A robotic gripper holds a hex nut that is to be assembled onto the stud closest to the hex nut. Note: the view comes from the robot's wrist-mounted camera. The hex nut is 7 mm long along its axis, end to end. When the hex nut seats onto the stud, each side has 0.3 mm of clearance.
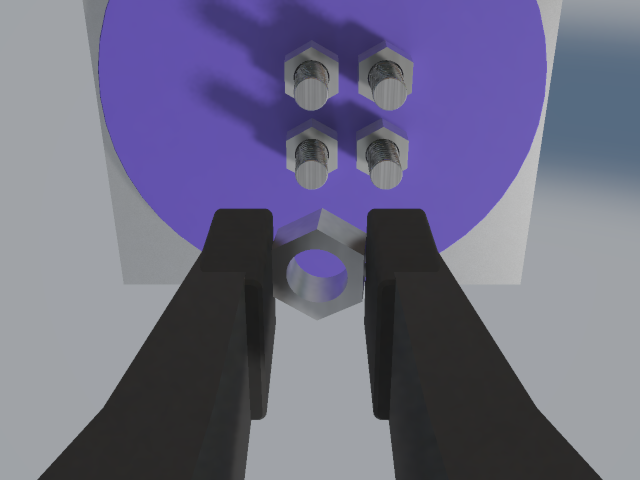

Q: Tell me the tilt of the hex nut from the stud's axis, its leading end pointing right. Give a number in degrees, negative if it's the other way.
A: +6
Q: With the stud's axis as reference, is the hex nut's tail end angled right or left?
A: left
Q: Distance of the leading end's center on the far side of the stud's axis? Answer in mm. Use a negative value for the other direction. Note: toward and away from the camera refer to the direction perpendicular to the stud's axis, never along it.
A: +2
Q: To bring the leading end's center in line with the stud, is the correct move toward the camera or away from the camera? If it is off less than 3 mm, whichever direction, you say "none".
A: none
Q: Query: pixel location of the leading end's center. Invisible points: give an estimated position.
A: [322, 252]
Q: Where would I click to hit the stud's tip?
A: [311, 94]
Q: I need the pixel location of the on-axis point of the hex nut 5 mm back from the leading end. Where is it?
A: [318, 269]
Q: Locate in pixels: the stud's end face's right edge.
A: [328, 94]
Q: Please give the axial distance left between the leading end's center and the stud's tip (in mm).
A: 68 mm
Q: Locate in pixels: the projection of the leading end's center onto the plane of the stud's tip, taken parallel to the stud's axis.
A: [321, 103]
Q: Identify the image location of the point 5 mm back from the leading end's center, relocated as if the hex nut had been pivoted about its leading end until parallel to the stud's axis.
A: [322, 269]
